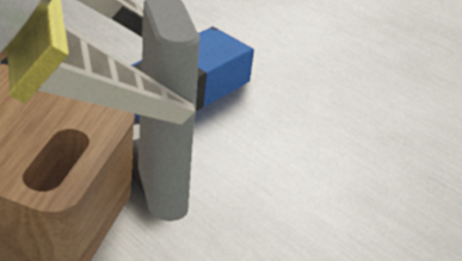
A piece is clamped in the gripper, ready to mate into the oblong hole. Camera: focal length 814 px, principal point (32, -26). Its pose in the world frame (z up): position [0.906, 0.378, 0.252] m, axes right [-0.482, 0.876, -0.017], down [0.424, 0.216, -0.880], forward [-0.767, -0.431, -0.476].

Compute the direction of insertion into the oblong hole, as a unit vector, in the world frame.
[0.00, 0.00, -1.00]

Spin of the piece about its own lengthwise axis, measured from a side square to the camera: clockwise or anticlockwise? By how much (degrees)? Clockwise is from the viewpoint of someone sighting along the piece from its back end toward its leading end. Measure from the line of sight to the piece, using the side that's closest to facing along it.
Anticlockwise, 12.4°

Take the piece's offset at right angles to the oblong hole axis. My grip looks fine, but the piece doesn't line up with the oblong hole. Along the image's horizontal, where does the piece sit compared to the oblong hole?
To the right of it.

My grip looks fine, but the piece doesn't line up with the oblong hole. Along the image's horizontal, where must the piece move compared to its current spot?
To the left of it.

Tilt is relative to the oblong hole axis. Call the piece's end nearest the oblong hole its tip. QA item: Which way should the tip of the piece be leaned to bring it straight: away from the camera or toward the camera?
The tip should be leaned 3.9° away from the camera.

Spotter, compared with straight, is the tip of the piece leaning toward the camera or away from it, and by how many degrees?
Toward the camera, 3.9°

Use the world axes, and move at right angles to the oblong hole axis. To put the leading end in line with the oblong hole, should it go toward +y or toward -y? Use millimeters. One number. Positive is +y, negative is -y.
-41.8

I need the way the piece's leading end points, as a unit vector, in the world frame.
[0.05, 0.04, -1.00]

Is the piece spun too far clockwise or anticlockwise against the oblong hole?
anticlockwise

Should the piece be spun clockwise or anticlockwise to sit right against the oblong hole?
clockwise

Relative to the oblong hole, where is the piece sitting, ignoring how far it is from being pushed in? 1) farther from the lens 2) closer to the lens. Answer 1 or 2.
2

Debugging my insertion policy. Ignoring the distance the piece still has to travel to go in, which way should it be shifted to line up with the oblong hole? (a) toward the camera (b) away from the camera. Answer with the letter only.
b

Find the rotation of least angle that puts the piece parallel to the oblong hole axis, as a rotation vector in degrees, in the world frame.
[-2, 3, 0]

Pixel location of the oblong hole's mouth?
(56, 158)

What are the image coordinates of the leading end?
(162, 188)

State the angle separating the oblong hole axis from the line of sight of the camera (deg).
48.8°

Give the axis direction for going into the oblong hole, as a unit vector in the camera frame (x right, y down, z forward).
[0.02, 0.88, 0.48]

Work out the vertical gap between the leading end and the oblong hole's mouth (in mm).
1.3 mm

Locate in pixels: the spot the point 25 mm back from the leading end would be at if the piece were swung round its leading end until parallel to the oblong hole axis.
(166, 134)

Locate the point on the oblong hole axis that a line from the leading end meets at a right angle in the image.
(56, 156)
